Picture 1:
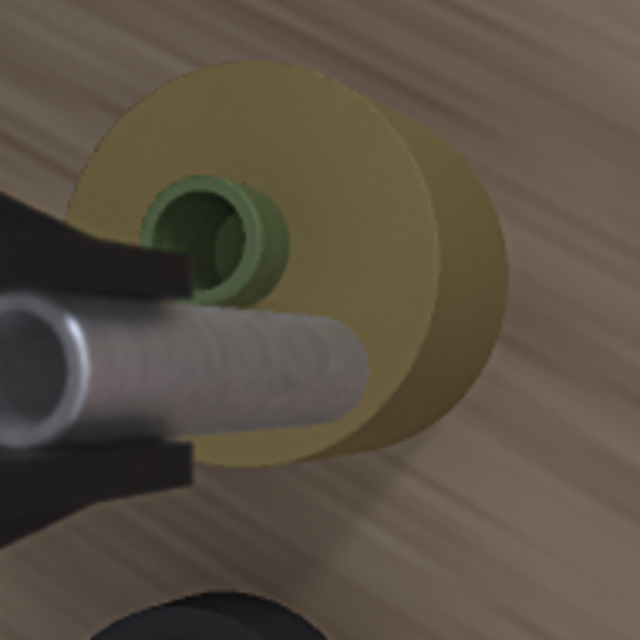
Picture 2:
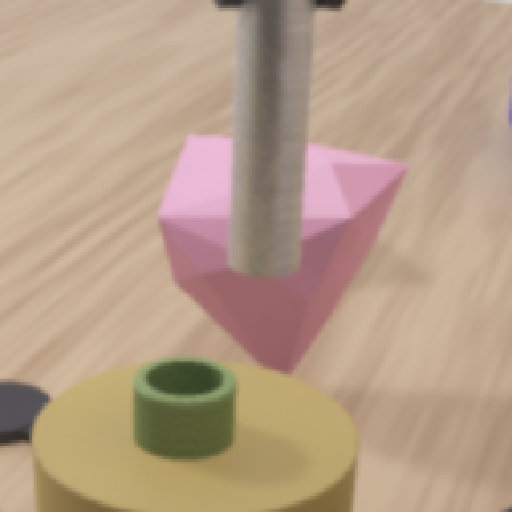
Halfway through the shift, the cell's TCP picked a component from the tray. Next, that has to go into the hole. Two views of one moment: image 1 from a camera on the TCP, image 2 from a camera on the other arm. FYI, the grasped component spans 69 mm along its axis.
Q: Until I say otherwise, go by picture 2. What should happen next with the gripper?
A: Shift the component 12.3 mm left and 22.4 mm towards the camera. Then guide it straight in.
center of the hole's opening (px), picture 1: [198, 240]
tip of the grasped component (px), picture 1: [316, 370]
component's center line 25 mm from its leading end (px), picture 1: [233, 370]
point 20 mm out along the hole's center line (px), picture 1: [128, 227]
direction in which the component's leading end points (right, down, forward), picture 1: [0.37, 0.00, 0.93]
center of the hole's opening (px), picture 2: [184, 378]
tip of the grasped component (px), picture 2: [263, 263]
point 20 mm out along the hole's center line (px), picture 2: [187, 262]
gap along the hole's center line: 11.3 mm
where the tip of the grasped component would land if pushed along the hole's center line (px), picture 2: [260, 323]
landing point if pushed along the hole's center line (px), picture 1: [348, 370]
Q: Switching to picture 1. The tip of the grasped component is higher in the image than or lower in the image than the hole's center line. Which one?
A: lower
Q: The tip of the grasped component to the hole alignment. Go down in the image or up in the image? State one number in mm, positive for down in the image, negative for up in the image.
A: -14.0
